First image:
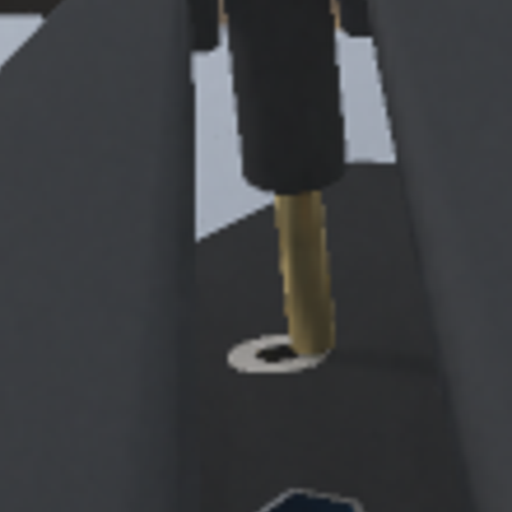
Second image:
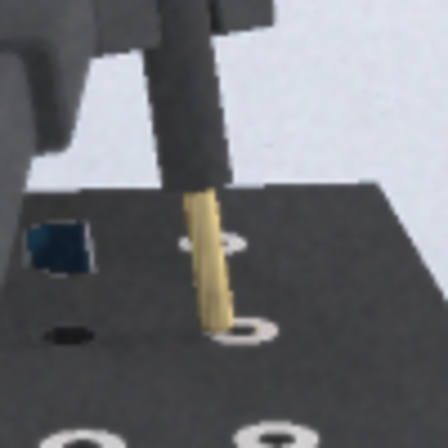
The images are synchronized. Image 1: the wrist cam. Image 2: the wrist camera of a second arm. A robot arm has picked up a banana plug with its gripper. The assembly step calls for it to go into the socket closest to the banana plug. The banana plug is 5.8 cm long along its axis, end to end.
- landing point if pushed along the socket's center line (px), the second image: [218, 334]
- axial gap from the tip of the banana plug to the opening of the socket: 0 mm
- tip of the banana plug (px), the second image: [218, 331]
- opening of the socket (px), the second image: [240, 330]
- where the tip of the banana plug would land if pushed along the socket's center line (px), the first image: [314, 352]
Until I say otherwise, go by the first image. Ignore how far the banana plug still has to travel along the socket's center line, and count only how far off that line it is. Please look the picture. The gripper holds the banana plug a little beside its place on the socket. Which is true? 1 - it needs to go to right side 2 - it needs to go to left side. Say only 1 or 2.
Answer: 2
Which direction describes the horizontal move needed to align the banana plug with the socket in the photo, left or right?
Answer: Left
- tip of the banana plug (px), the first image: [313, 347]
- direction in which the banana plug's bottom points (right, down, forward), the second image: [0.14, 0.99, 0.03]
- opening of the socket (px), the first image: [279, 353]
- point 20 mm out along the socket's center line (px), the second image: [242, 175]
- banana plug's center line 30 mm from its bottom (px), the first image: [282, 41]
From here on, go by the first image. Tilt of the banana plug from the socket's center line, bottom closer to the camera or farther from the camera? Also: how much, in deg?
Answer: farther, 14 degrees
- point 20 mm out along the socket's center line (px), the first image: [256, 135]
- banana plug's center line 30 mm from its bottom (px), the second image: [183, 90]
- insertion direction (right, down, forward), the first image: [0.11, 0.98, 0.14]
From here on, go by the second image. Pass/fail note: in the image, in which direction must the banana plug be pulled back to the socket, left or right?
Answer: Right
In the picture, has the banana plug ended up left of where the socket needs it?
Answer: Yes
